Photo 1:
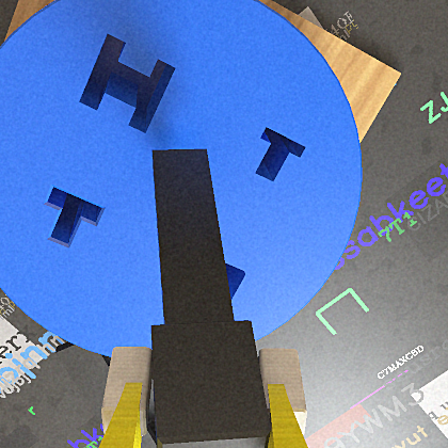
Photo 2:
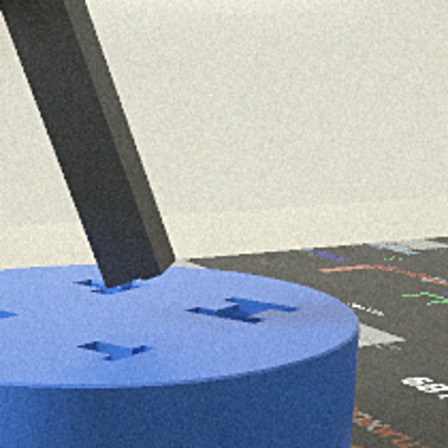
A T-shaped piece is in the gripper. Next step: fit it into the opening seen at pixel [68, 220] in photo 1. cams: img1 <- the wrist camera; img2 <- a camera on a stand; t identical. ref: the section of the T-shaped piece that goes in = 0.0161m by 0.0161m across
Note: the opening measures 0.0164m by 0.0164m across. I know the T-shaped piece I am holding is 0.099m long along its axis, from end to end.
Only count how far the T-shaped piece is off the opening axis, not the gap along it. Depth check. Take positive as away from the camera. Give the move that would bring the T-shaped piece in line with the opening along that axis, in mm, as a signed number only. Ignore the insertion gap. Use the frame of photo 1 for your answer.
+25
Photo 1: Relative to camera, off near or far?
Near
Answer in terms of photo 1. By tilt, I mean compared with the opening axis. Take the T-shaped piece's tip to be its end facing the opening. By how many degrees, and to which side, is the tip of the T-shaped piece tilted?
5° to the left
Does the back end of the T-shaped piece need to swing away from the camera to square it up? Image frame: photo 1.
No
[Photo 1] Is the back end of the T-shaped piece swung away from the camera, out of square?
Yes
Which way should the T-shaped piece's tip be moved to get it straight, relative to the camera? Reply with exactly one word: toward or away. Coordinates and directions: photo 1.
away
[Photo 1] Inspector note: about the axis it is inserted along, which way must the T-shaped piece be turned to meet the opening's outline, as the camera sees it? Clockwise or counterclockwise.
clockwise
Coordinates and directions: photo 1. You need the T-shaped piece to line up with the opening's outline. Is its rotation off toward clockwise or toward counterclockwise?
It's off toward counterclockwise.
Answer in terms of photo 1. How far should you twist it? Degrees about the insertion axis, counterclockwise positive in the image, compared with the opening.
-26
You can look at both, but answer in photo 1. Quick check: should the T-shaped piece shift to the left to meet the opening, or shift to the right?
It should shift to the left.
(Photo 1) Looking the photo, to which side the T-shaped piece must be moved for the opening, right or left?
Left
